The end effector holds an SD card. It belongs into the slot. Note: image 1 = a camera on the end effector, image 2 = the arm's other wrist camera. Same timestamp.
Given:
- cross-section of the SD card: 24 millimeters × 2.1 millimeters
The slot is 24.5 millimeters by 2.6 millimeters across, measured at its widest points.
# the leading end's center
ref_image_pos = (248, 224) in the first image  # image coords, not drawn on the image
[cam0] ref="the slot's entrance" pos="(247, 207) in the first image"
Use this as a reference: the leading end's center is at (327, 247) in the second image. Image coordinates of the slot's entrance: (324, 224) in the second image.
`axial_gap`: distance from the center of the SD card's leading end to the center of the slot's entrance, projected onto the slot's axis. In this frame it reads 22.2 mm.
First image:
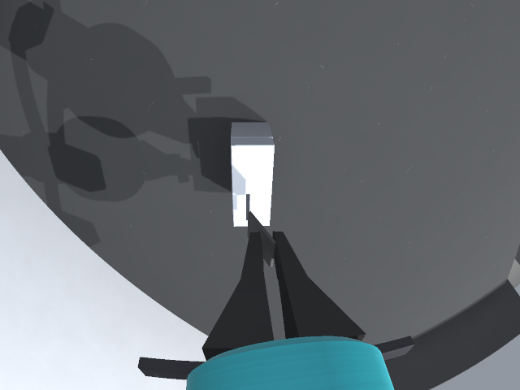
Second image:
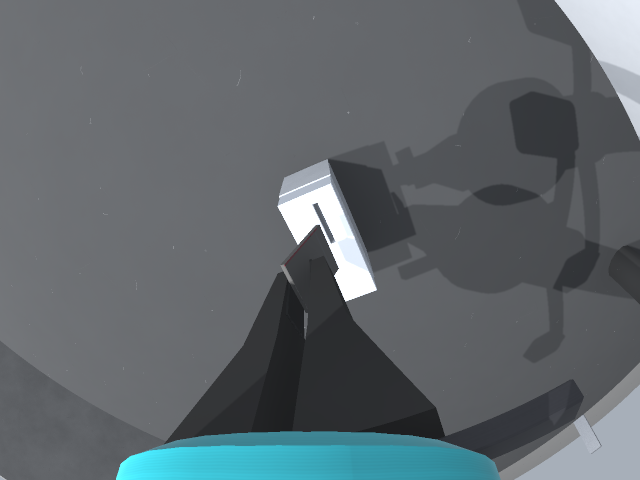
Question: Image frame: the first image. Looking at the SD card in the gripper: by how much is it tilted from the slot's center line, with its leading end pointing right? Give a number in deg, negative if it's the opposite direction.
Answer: -26

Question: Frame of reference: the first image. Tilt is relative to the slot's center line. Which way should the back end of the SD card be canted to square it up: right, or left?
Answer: It should be canted left.

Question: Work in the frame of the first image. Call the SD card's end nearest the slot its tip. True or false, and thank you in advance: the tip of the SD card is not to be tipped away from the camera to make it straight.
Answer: False

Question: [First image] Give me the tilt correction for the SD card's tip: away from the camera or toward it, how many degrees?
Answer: Away from the camera, 6°

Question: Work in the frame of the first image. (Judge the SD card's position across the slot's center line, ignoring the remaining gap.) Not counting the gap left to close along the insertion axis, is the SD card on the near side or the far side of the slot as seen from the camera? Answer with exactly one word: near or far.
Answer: near

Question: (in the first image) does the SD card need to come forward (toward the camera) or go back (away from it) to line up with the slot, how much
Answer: back, 2 mm
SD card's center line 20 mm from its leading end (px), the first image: (263, 243)
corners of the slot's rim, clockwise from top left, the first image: (246, 194), (249, 194), (249, 220), (246, 220)
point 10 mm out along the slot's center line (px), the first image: (248, 215)
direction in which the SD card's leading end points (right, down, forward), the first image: [-0.50, -0.54, 0.68]
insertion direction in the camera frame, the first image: [-0.07, -0.55, 0.83]
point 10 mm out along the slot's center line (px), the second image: (325, 232)
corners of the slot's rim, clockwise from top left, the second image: (312, 204), (317, 202), (335, 242), (331, 244)
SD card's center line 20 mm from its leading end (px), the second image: (308, 272)
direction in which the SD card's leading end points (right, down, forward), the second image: [0.41, -0.51, 0.76]
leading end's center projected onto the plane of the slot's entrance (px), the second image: (325, 226)
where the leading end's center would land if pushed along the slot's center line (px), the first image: (247, 206)

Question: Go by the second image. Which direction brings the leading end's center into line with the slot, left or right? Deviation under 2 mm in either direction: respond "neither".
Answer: neither
